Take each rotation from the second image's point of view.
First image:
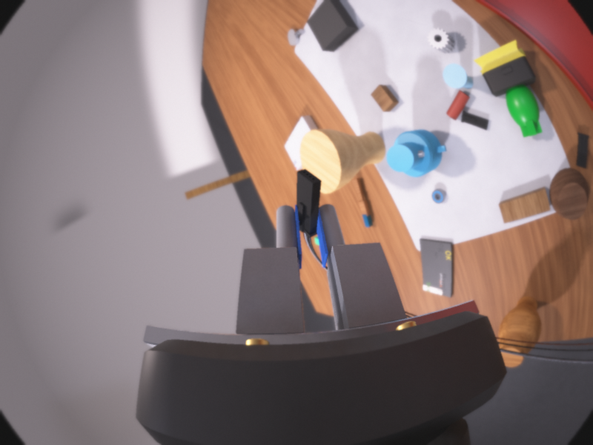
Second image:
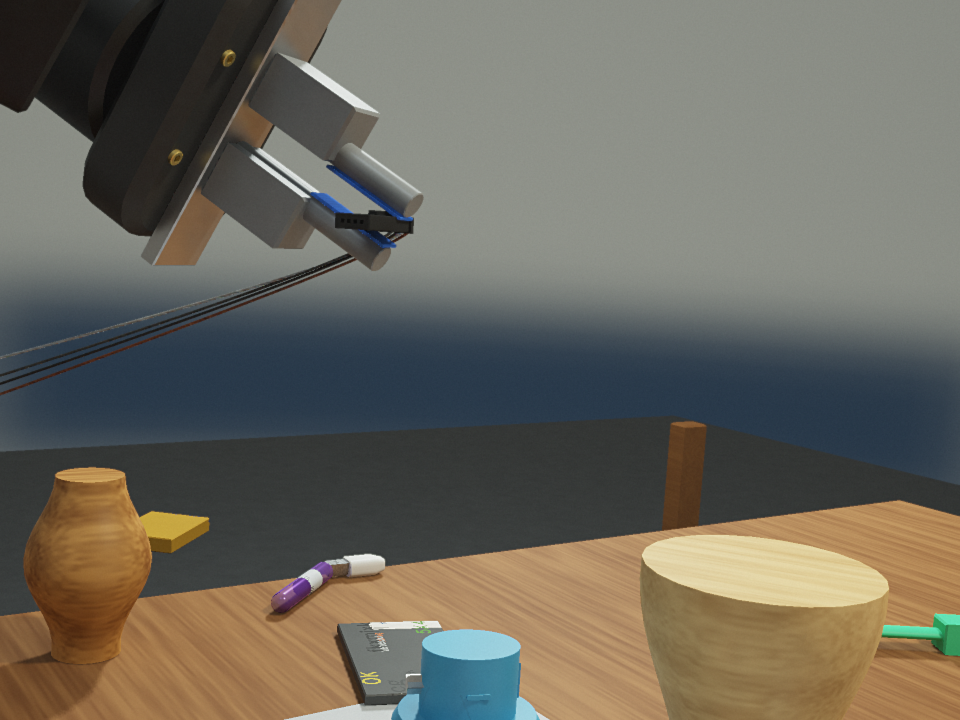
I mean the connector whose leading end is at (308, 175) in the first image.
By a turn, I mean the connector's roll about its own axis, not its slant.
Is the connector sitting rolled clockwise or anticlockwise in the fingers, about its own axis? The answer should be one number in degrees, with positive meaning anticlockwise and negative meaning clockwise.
+30.1
